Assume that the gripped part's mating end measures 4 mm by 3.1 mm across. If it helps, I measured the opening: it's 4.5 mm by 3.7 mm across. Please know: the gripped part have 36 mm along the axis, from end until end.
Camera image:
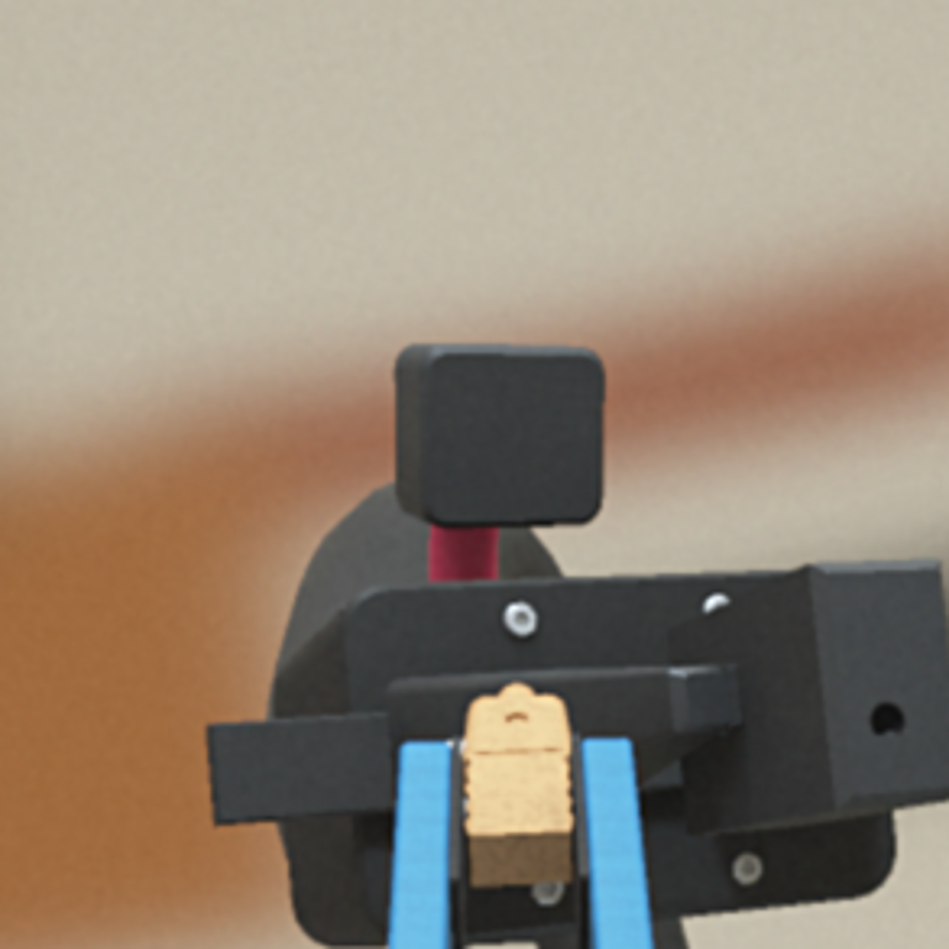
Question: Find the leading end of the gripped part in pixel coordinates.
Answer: (516,701)
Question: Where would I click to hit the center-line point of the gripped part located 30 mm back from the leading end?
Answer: (519,827)
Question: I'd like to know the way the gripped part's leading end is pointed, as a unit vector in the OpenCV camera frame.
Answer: [-0.06, -0.41, 0.91]
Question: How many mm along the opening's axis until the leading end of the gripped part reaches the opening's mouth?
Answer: 2 mm
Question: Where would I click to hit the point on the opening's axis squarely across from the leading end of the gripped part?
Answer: (895,720)
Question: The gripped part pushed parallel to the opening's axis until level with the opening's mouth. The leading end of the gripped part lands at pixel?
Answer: (512,704)
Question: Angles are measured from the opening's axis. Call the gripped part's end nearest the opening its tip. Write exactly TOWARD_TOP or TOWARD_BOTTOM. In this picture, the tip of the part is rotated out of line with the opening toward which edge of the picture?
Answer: TOWARD_TOP
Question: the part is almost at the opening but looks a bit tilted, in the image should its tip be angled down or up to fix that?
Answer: its tip should be angled down.
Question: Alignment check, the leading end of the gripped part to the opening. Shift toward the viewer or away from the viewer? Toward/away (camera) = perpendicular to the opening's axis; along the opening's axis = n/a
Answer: Away
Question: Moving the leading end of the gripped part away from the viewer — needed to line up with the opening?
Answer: Yes
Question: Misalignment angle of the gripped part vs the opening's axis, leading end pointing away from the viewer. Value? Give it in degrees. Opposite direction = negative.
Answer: 25
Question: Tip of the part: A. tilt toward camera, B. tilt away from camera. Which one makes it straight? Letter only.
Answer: A
